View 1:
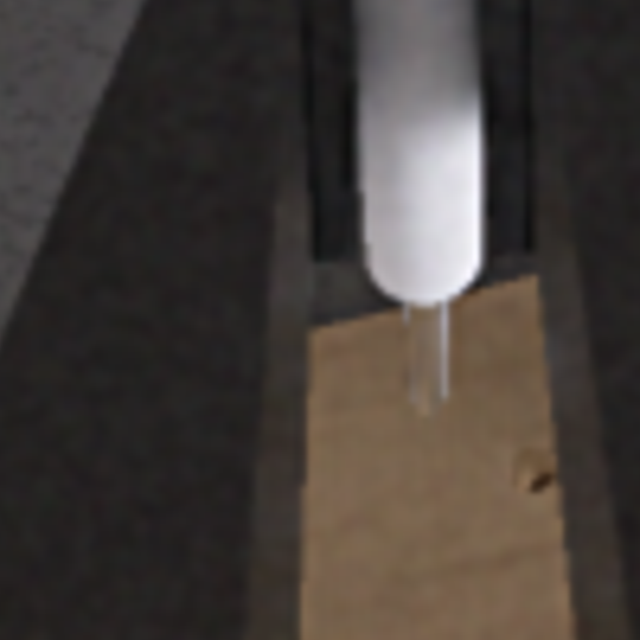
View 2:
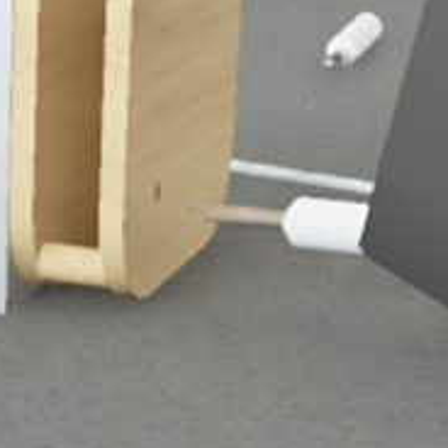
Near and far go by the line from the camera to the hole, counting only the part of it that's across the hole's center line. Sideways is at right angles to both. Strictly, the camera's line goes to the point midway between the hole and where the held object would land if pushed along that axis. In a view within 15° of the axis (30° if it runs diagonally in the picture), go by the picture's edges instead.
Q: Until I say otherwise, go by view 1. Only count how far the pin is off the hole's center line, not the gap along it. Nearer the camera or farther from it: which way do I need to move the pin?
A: Nearer the camera.
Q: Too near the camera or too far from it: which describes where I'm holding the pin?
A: Too far from it.
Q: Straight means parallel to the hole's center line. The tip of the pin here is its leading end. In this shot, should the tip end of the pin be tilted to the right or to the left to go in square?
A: It should be tilted to the right.
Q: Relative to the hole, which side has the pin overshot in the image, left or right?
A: Left
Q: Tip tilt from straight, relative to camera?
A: 13° away from the camera.
